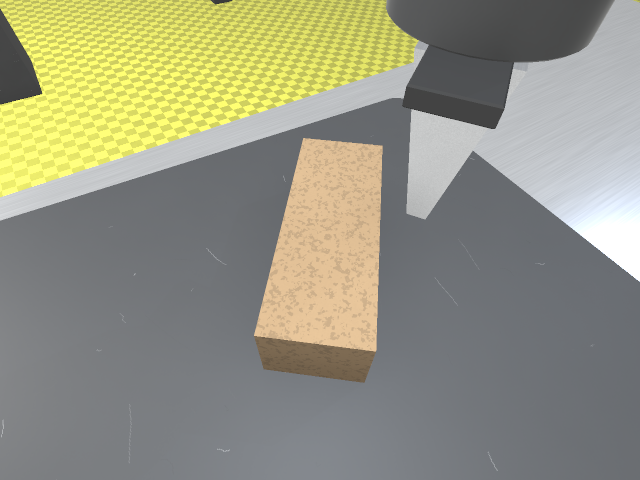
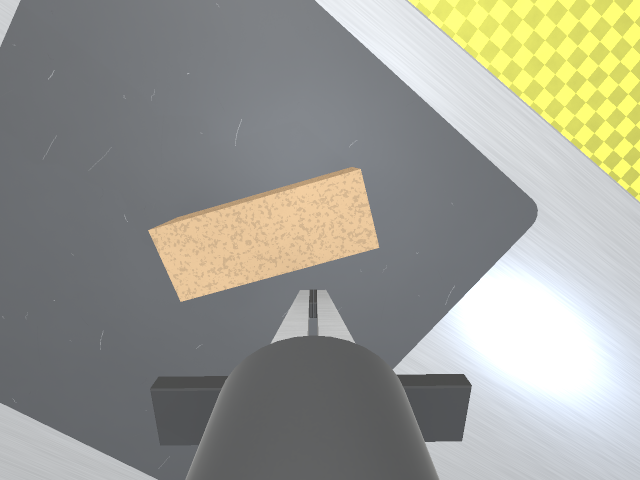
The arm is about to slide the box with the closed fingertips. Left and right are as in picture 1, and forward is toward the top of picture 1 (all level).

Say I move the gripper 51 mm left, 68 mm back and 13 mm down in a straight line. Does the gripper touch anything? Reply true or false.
true
